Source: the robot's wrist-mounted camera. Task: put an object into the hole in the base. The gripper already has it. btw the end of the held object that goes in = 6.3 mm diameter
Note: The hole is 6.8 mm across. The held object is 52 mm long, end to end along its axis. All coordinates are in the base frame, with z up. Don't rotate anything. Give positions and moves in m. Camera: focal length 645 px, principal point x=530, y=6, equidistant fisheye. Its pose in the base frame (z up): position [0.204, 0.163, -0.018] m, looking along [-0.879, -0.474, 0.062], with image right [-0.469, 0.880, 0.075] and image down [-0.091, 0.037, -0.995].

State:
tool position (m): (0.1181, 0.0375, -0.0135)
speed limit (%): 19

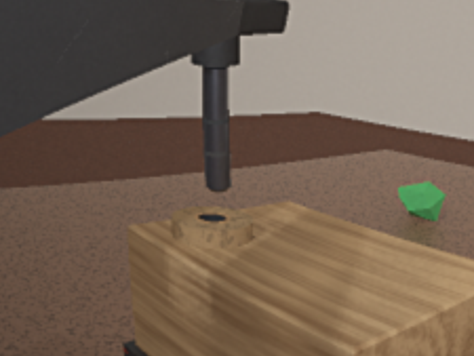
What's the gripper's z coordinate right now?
-0.0135
